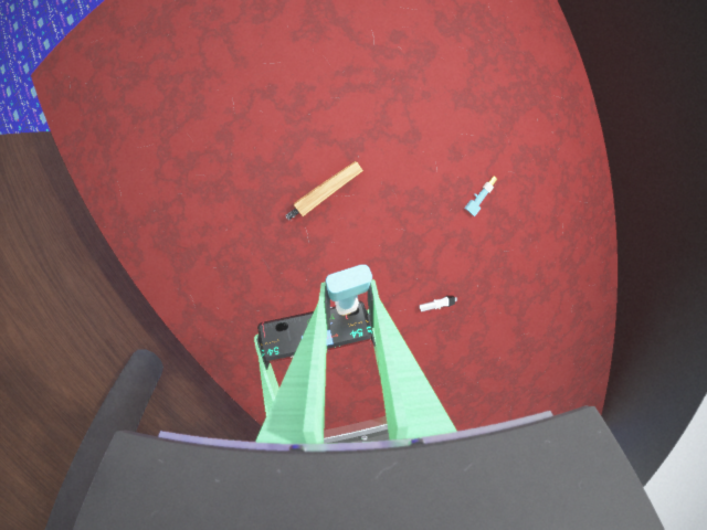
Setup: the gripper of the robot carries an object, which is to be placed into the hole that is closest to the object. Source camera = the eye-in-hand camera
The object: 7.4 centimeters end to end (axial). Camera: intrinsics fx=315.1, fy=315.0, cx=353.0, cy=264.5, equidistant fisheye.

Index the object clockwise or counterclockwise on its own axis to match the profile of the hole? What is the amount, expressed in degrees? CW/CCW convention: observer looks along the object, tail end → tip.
Clockwise, 6°
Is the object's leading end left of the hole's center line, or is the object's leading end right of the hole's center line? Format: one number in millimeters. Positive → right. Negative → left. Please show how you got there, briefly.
Tip at (345, 311), hole at (352, 311)
Gap along the axis ≈ 4.5 mm
Pushed straight in, it lands at (345, 312)
Its miss has a component of 6.7 px left
Scale that way ≈ 1.38 px/mm
Offset = 6.7 / 1.38 = 4.9 mm
So: -4.9
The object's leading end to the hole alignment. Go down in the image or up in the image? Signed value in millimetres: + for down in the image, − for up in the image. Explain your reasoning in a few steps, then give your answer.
Tip at (345, 311), hole at (352, 311)
Gap along the axis ≈ 4.5 mm
Pushed straight in, it lands at (345, 312)
Its miss has a component of 1.5 px down in the image
Scale that way ≈ 1.35 px/mm
Offset = 1.5 / 1.35 = 1.1 mm
So: -1.1
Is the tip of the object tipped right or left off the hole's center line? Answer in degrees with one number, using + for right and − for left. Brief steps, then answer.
Tip at (345, 311)
50 mm back along its center line: (347, 291)
If it were straight, that would be at (343, 292)
The difference has a component of 4.0 px right
At about 1.8 px/mm, that's 4.0 / 1.8 = 2.2 mm
Its tail end leans asin(2.2 / 50) = 3° that way, so its tip points left
So: -3
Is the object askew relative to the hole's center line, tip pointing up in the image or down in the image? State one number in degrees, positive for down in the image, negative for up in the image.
1
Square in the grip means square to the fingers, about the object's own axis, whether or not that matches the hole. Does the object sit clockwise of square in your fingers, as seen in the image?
No
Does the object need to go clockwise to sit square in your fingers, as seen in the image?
Yes
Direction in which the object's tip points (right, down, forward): [-0.05, 0.36, 0.93]
